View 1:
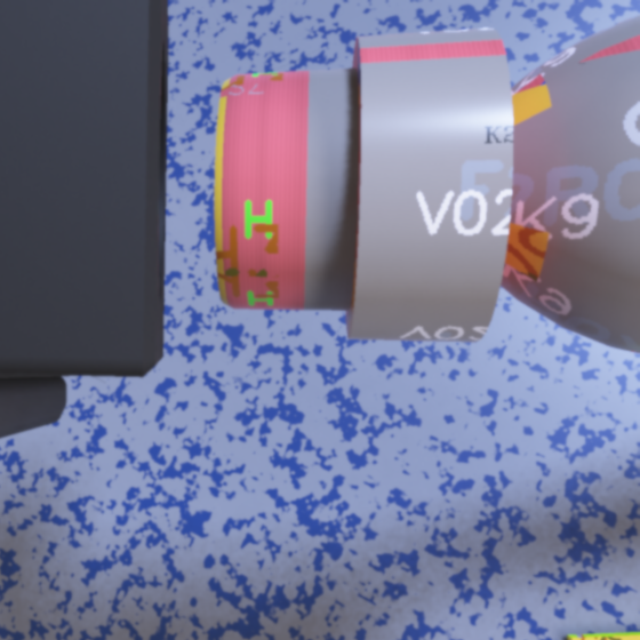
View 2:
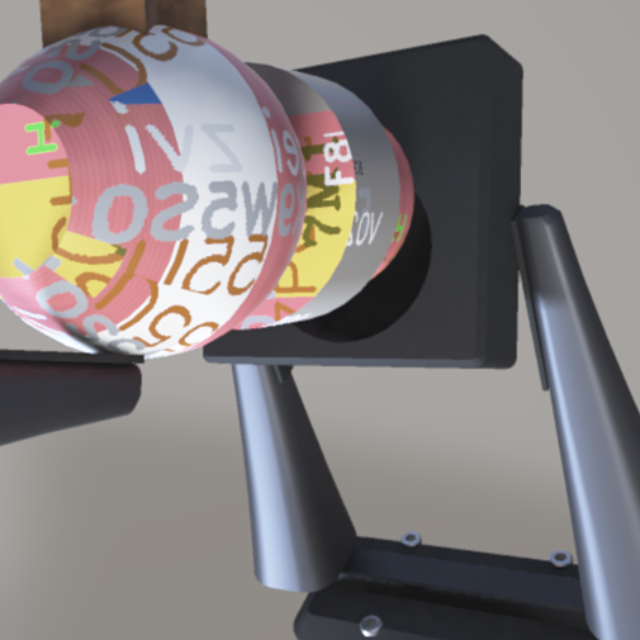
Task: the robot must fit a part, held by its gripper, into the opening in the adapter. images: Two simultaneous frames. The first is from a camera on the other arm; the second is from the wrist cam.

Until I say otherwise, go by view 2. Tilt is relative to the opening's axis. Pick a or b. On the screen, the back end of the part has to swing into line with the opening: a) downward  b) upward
b

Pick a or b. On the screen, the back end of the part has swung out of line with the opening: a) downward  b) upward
a

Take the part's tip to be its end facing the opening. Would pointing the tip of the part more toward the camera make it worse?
No
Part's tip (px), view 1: (225, 194)
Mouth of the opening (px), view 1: (162, 174)
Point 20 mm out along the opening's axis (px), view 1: (339, 172)
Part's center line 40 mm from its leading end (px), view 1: (590, 186)
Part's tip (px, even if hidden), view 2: (330, 201)
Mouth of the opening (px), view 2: (343, 251)
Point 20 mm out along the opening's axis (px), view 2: (283, 237)
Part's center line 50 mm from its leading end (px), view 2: (136, 195)
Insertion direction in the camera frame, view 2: [0.61, 0.02, 0.79]
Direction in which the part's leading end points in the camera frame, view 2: [0.60, -0.12, 0.79]
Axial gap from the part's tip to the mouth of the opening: 7.6 mm
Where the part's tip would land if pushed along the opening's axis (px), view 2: (351, 208)
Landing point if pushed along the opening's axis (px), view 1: (163, 194)
